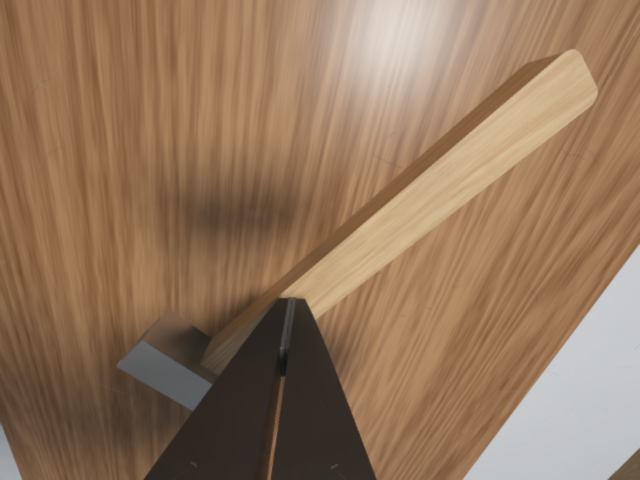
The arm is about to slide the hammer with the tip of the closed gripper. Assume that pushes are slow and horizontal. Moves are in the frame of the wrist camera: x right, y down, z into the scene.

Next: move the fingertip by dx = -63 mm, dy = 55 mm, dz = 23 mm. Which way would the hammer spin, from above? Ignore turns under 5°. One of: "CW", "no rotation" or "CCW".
no rotation

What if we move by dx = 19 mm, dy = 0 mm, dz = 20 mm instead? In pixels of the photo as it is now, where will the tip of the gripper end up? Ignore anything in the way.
[329, 300]

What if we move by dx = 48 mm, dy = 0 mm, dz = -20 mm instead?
[400, 321]

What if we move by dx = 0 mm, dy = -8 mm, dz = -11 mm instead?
[289, 298]
